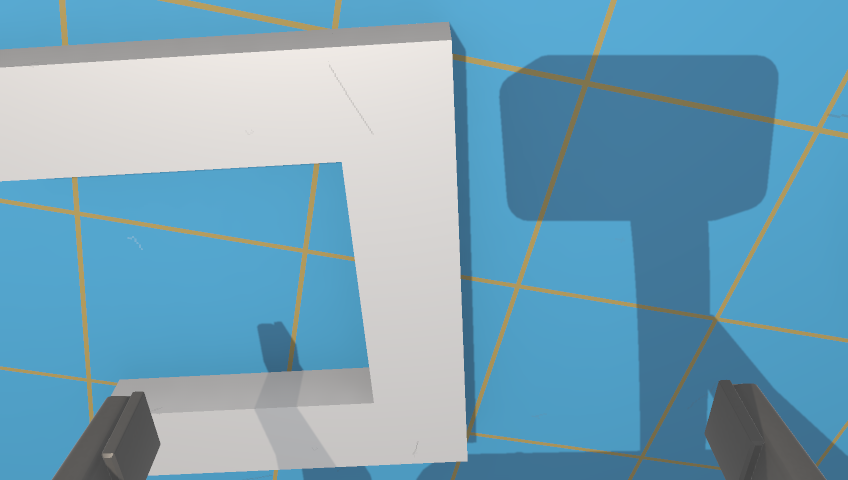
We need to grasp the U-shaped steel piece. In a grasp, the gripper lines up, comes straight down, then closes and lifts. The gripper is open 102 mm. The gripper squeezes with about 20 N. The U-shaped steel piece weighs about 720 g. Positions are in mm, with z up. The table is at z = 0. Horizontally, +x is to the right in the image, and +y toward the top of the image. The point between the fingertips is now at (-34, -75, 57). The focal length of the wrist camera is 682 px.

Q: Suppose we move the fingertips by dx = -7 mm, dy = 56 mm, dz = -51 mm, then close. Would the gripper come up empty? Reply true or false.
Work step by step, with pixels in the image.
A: Open fingertips: (146, 37) and (646, 26)
Their height above the table: 6 mm
Way in: a finger hits the U-shaped steel piece at (126, 59).
Answer: true
